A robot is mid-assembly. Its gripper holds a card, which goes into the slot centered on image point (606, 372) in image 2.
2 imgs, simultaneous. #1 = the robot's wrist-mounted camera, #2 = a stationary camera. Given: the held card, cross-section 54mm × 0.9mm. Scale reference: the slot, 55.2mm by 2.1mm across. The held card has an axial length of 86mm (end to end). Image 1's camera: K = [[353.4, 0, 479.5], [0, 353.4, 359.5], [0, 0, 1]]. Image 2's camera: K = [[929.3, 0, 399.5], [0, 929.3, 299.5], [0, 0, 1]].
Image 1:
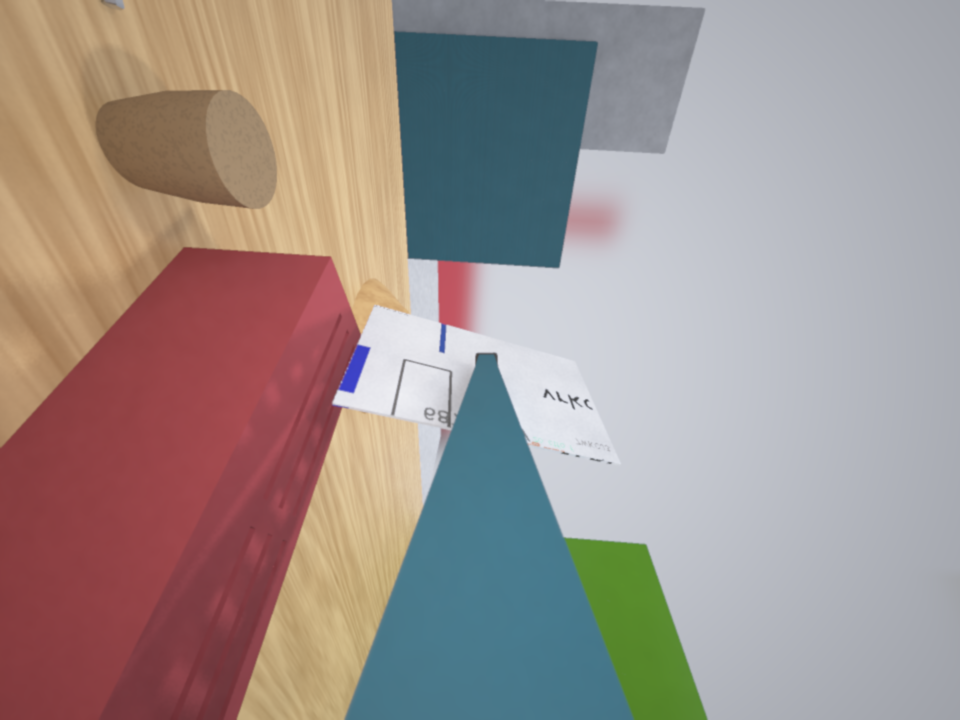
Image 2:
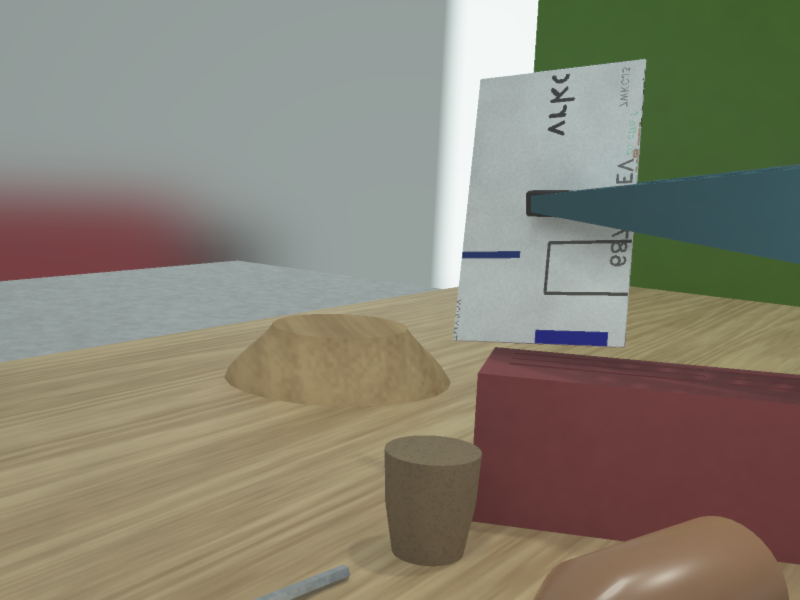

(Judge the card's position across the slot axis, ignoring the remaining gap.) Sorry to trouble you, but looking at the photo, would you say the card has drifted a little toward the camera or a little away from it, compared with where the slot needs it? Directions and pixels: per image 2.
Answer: away

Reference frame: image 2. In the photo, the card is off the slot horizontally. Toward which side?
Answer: The left side

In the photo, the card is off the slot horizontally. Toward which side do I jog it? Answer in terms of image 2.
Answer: The right side

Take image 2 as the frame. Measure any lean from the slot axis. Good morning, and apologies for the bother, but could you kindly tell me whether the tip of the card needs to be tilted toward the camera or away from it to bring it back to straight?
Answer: Away

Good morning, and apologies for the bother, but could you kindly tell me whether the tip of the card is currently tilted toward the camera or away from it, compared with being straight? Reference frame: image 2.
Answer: Toward
